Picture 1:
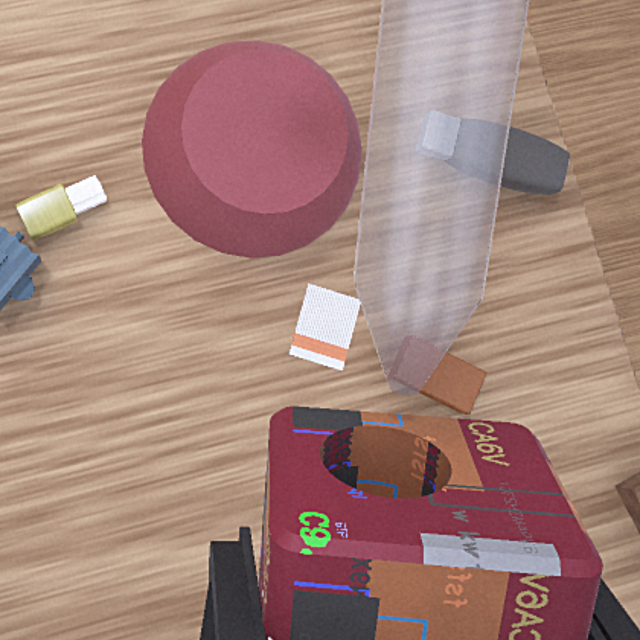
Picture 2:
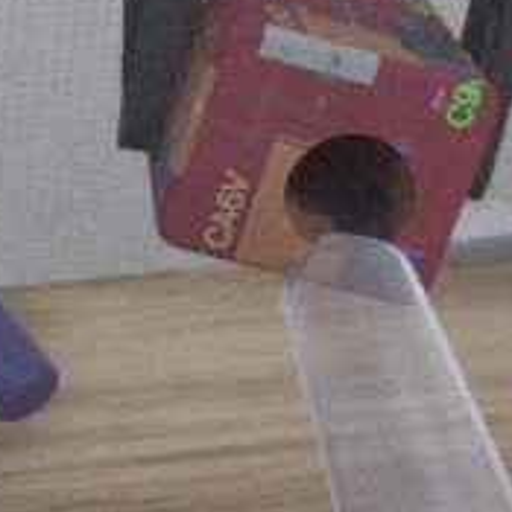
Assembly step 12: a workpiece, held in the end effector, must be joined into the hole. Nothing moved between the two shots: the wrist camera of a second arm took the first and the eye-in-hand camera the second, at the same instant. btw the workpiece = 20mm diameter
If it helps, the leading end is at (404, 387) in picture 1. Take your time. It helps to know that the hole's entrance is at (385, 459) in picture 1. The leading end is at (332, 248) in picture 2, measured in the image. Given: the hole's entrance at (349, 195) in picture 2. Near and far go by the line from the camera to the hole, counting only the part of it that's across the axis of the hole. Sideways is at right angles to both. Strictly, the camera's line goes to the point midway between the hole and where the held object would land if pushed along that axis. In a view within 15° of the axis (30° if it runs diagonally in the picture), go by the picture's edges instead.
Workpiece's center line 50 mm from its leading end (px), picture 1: (443, 83)
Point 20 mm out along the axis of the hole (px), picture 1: (398, 347)
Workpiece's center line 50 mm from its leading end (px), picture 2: (390, 410)
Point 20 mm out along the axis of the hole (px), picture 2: (371, 247)
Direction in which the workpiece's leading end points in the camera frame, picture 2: [-0.02, -0.32, 0.95]
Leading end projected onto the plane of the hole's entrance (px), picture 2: (322, 221)
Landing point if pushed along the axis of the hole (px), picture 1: (397, 442)

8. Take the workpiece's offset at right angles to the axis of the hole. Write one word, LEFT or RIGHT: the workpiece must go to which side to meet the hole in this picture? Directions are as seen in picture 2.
RIGHT

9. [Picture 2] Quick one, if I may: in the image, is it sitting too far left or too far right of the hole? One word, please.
left

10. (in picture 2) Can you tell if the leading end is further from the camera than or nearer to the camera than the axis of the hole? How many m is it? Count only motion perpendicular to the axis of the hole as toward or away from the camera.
Further, 0.0027 m

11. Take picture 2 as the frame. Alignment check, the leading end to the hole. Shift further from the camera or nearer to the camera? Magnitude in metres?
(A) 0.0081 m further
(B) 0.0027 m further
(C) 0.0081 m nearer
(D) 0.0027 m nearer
D

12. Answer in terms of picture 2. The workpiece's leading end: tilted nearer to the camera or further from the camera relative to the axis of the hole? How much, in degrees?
0°

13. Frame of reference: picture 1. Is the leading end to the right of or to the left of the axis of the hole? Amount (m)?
Right, 0.0016 m

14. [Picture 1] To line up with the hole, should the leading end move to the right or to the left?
Left
